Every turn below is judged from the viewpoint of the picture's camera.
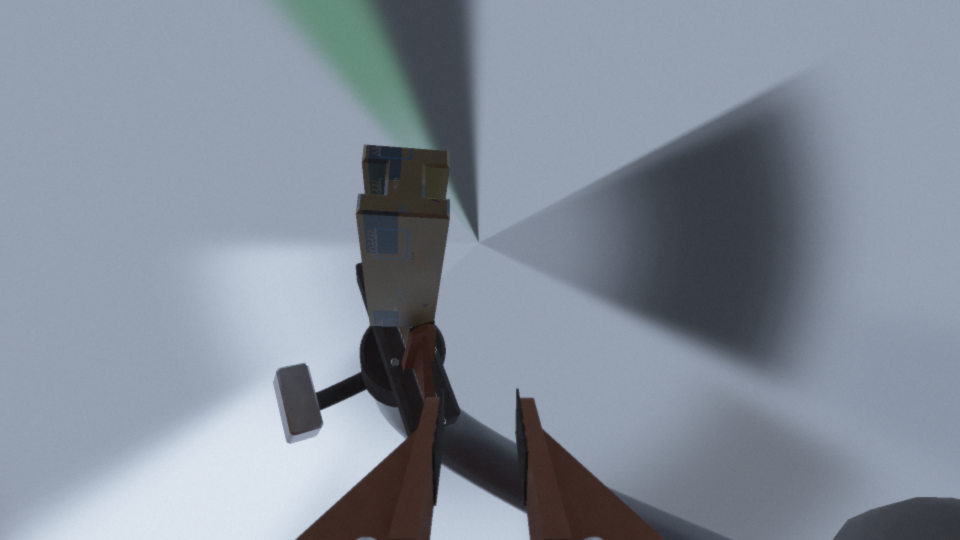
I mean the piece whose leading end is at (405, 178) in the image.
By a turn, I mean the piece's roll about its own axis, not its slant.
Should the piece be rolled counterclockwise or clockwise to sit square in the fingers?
counterclockwise
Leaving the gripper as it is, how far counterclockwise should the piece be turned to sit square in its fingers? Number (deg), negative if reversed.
21
